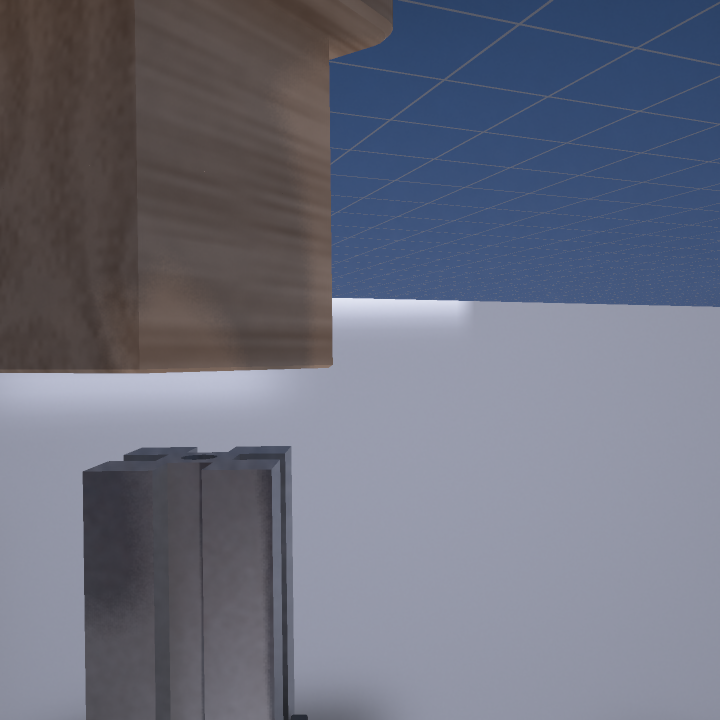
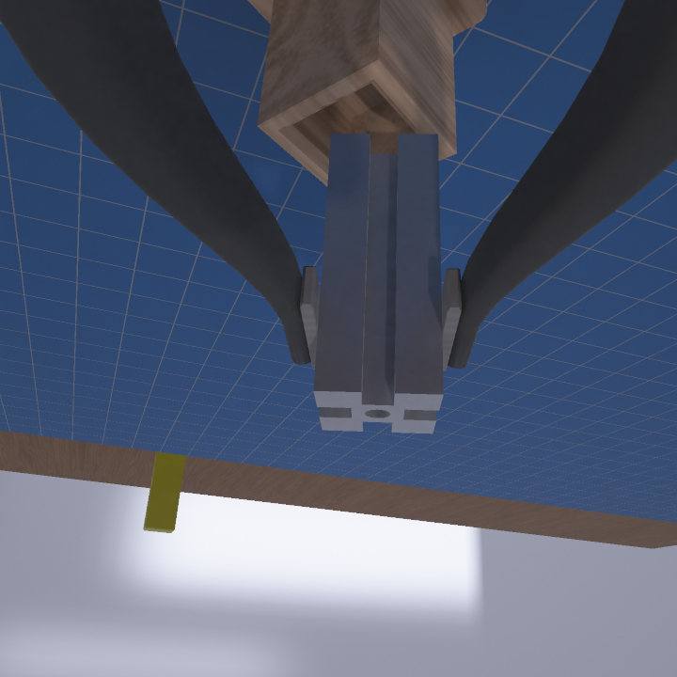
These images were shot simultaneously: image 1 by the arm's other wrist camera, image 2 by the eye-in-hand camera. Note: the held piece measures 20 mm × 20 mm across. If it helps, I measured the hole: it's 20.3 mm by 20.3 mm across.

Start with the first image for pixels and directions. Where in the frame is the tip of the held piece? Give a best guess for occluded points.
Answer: (199, 457)
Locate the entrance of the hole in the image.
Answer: (161, 370)
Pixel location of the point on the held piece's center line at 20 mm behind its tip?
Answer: (201, 623)
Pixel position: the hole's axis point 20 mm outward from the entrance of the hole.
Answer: (163, 530)
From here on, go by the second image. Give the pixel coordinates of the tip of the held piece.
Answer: (383, 168)
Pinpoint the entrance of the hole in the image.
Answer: (358, 141)
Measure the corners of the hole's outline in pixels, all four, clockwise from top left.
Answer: (291, 132), (371, 90), (424, 150), (348, 183)
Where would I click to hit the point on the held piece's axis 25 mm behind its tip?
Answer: (380, 276)
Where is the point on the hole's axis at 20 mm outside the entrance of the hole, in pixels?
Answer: (355, 219)
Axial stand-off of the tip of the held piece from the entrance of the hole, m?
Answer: 0.0104 m
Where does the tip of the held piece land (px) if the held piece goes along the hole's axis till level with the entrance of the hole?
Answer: (384, 128)
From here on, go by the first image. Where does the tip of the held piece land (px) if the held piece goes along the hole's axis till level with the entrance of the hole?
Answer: (198, 370)
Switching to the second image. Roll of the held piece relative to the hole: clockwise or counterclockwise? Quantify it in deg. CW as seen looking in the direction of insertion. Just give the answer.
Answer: 34° clockwise
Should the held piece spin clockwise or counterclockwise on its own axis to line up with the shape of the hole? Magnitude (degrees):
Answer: 34° counterclockwise
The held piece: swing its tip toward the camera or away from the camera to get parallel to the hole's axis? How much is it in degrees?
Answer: 0°
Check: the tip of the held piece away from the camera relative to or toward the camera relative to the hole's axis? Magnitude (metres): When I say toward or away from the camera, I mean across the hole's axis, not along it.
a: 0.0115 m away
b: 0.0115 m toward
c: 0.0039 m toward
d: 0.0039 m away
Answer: c
